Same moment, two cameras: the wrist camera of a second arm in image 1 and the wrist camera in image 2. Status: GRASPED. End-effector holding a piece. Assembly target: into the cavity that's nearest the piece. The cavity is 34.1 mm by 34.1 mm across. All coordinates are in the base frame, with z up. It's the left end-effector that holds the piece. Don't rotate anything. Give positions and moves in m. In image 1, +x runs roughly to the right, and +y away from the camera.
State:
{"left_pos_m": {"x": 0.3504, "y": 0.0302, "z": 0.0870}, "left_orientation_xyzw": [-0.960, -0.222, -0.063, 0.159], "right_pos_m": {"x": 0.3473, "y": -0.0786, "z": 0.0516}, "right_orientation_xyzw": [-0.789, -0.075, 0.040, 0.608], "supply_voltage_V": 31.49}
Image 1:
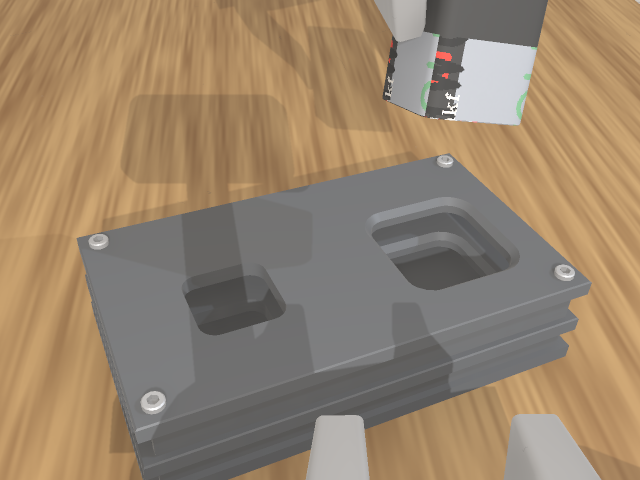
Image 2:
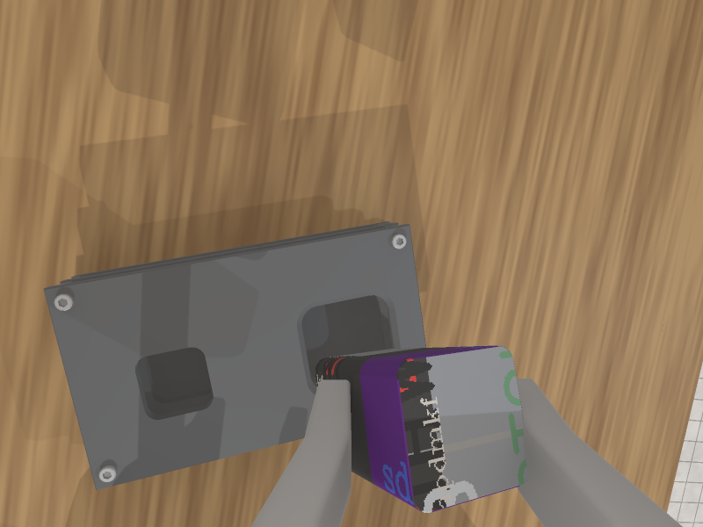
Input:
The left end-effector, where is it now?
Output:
{"x": 0.3504, "y": 0.0302, "z": 0.0870}

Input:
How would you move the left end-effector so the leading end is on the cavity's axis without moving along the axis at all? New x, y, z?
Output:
{"x": 0.3545, "y": 0.0353, "z": 0.0870}

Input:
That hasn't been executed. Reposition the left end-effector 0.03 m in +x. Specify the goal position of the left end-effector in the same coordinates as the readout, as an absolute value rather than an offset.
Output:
{"x": 0.3804, "y": 0.0302, "z": 0.0870}

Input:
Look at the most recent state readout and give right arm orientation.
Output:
[-0.789, -0.075, 0.040, 0.608]
